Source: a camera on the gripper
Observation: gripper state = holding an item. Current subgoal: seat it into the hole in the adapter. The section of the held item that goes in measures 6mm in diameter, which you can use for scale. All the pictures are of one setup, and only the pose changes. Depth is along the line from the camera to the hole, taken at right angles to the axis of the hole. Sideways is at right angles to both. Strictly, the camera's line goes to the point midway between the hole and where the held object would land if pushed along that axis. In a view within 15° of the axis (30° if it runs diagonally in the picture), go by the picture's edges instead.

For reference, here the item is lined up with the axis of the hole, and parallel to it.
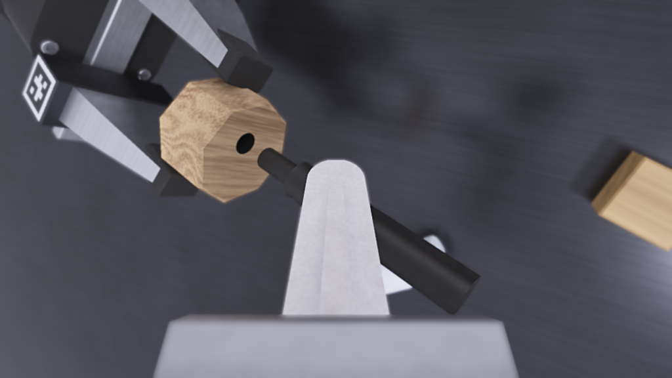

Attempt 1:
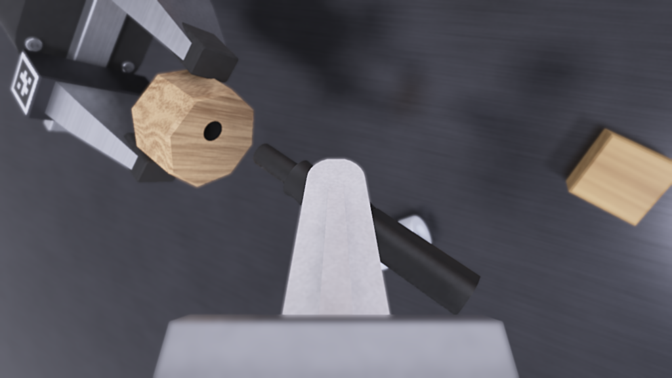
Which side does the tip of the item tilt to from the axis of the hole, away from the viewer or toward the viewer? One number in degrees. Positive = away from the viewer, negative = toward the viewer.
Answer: -7.2
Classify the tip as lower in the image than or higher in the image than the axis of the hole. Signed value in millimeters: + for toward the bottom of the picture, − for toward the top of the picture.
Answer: -2.6

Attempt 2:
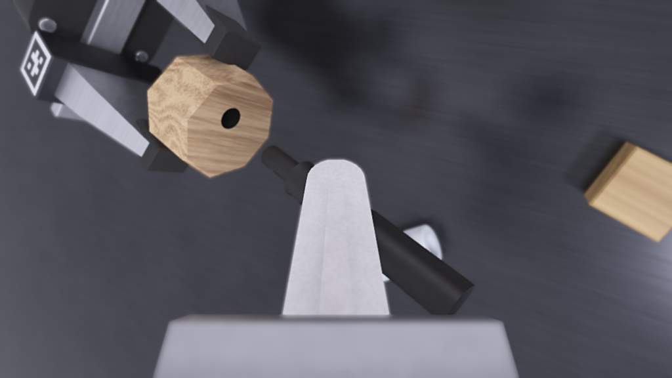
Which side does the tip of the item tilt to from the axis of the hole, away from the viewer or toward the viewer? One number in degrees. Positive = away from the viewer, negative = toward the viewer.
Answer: 1.1
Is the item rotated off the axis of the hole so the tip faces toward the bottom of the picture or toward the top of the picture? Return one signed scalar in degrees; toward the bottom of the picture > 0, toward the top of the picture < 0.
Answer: -1.7
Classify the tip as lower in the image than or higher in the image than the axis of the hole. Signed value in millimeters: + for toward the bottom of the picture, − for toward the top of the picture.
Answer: 1.8

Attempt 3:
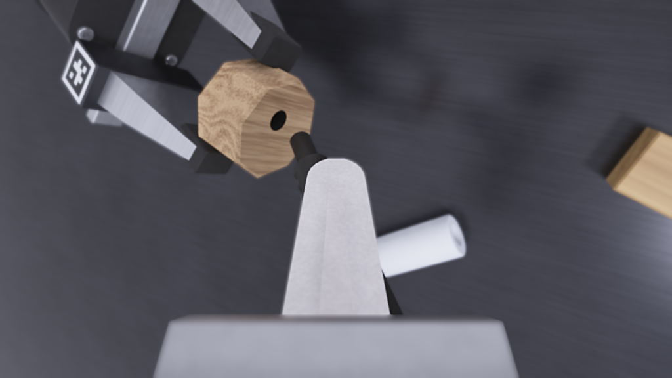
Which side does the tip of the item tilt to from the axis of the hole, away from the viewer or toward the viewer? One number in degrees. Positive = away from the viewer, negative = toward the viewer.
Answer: 20.6
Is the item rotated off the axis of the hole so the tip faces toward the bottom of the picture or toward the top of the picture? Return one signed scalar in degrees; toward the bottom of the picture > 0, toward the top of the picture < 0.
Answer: -22.6
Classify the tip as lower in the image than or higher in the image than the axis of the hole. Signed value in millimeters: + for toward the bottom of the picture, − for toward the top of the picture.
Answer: 1.4

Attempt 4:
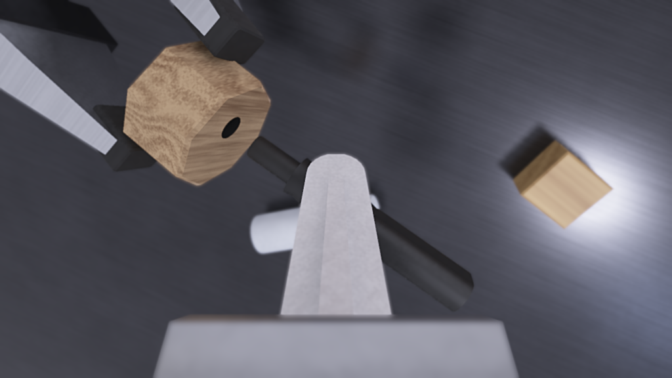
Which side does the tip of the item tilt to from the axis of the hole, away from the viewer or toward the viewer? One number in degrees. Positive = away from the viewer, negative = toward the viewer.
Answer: -3.9
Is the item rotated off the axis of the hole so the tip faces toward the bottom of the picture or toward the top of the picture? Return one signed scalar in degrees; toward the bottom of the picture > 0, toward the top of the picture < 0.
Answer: 3.9
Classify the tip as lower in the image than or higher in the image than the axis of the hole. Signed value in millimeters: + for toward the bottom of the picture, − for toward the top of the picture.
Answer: -0.2

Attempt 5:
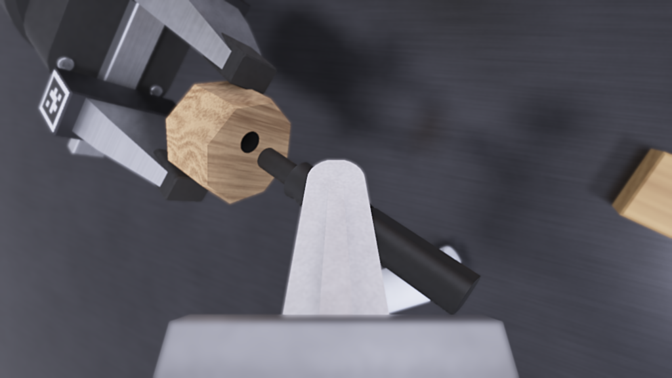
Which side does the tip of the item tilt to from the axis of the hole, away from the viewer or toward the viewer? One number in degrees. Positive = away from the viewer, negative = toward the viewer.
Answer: -4.4
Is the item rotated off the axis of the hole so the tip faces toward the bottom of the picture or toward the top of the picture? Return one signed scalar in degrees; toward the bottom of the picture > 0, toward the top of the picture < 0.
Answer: -2.6
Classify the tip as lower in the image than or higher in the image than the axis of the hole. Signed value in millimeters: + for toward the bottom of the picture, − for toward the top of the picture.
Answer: 1.3

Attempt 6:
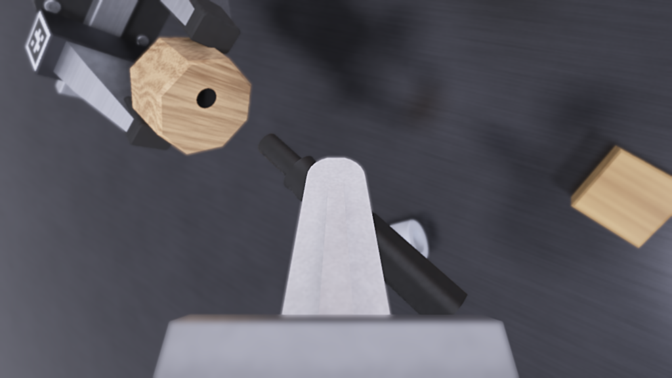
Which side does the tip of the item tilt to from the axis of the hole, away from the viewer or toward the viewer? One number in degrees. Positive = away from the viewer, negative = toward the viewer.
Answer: -10.9
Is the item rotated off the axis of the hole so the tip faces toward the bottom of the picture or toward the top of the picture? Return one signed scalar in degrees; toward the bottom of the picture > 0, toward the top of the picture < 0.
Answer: -1.9
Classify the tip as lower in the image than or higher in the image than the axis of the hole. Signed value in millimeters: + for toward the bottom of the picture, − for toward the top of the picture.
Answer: -1.5

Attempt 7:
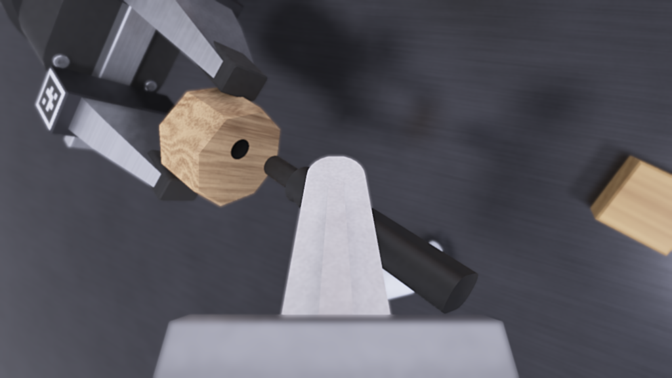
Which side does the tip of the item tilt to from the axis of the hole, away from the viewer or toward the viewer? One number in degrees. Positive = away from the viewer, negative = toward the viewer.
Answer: 6.9
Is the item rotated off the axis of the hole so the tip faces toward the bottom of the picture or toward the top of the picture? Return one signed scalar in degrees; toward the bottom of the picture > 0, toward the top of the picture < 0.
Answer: 0.3
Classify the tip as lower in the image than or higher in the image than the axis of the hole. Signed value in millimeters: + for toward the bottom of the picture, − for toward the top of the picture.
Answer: -1.5
